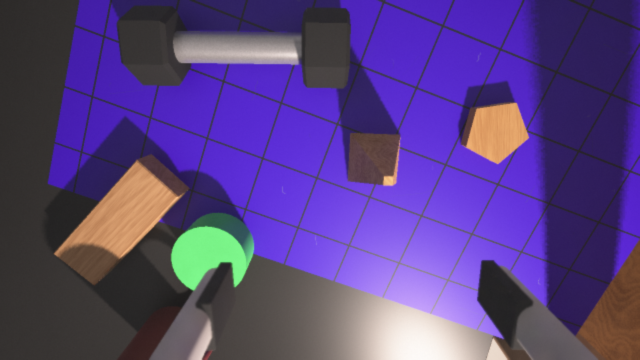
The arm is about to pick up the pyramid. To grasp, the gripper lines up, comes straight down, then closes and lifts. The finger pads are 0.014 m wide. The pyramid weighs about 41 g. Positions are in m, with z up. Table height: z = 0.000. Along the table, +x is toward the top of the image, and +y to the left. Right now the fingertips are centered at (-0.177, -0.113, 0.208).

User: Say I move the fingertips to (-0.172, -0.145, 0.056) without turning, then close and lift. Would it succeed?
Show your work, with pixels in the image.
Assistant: Open fingertips: (323, 174) and (440, 172)
Their height above the table: 0.056 m
Way in: clear.
The fingers overlap it by 0.026 m from their tips.
Width at the pads: 0.019 m
Once gripped, the pads press on it about 15° from head-on.
Weight: about 41 g
Center of mass: (377, 163), 0.001 m horizontally from the middle of where it's gripped
The pads can hold that.
Answer: Yes

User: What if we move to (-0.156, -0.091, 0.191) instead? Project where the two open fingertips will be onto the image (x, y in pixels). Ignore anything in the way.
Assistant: (188, 214) and (413, 212)

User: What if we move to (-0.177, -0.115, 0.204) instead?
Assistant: (240, 276) and (478, 274)
